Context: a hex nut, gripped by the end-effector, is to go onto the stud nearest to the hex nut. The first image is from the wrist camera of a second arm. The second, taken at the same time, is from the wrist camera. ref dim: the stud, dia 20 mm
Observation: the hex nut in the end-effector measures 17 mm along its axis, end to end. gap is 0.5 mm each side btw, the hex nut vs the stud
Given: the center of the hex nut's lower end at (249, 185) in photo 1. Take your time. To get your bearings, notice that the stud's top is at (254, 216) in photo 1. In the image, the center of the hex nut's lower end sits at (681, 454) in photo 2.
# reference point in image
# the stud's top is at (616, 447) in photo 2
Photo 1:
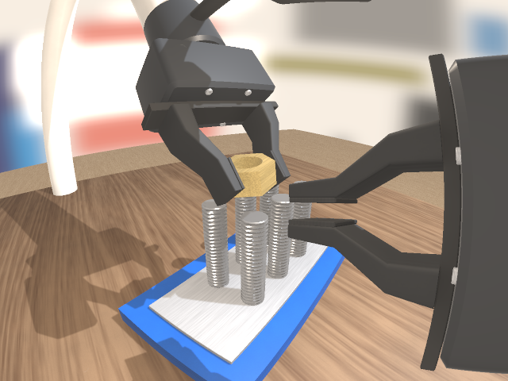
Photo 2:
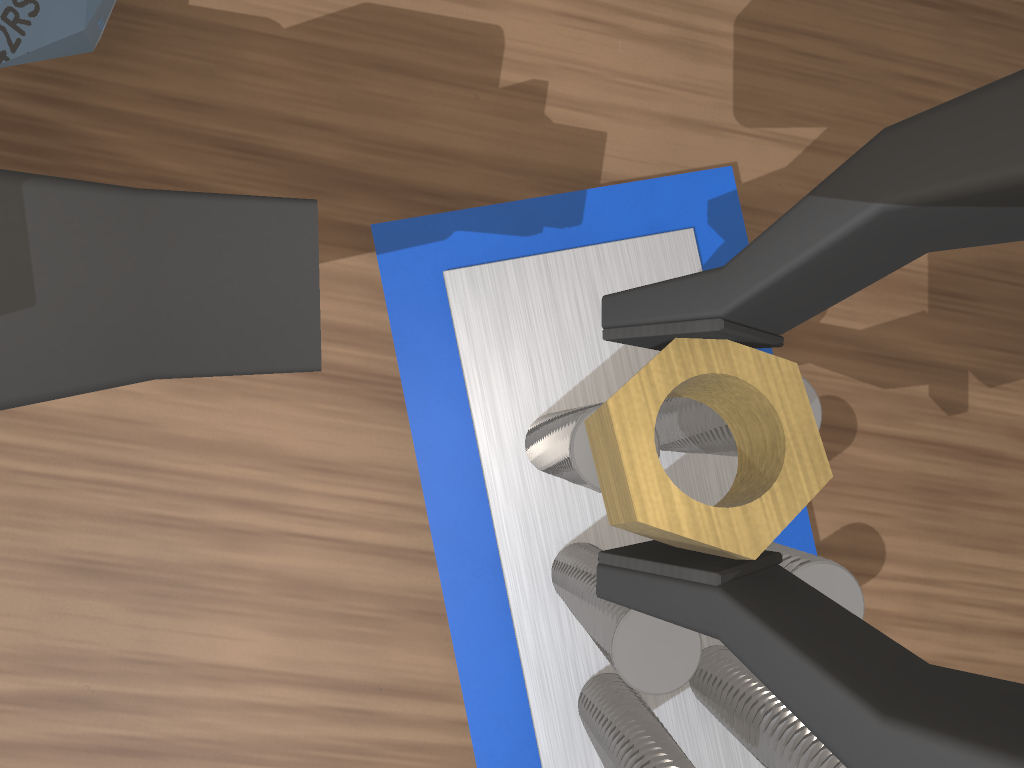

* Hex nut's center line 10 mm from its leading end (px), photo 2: (703, 445)
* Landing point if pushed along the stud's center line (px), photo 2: (646, 451)
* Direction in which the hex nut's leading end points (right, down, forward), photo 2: [-0.10, 0.23, 0.97]
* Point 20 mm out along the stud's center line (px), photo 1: (255, 189)
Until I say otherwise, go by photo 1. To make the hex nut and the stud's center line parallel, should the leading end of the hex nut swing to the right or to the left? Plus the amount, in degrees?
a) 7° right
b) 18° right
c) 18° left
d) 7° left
d
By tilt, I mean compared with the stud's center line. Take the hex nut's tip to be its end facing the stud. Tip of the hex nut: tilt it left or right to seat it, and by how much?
Left by 7°
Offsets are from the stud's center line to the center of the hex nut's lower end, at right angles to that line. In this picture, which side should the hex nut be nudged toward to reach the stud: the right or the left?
It should be nudged toward the right.
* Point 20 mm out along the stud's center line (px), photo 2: (645, 449)
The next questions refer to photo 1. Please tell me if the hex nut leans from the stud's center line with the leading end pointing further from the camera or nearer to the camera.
Further
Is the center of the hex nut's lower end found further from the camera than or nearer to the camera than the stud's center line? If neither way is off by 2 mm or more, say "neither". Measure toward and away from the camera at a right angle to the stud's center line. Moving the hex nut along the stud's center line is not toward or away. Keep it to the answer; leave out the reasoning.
Further
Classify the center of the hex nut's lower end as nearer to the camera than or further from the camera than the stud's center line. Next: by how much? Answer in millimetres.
5.1 mm further
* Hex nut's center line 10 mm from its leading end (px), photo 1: (247, 172)
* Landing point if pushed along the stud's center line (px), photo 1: (248, 213)
